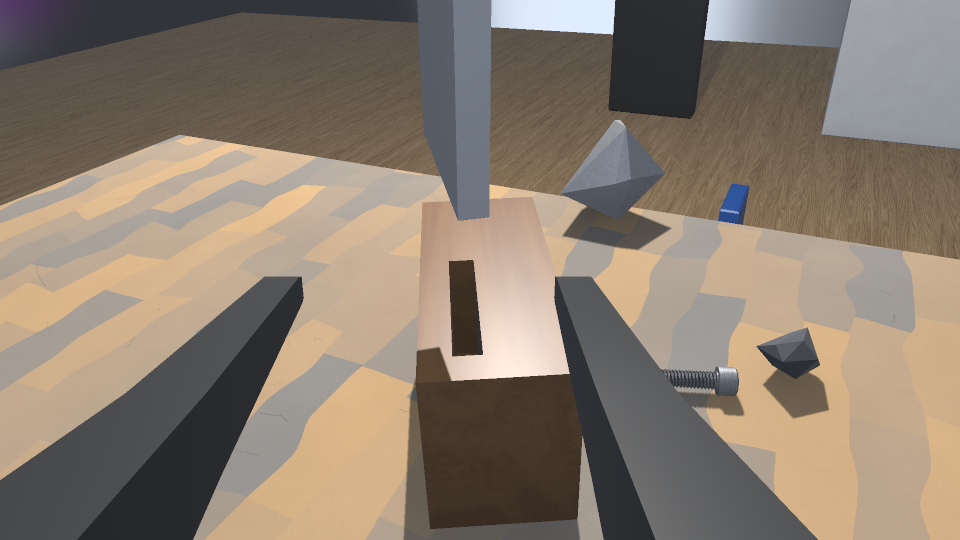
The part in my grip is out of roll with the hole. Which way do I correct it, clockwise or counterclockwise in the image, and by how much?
Clockwise, by 9°.
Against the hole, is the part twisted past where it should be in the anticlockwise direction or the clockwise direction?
anticlockwise
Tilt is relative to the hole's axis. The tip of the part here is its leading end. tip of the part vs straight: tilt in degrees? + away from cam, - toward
+6°
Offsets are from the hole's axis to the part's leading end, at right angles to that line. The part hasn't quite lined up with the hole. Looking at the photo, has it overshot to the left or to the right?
It has overshot to the left.
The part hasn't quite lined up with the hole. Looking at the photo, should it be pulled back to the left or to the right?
It should be pulled back to the right.
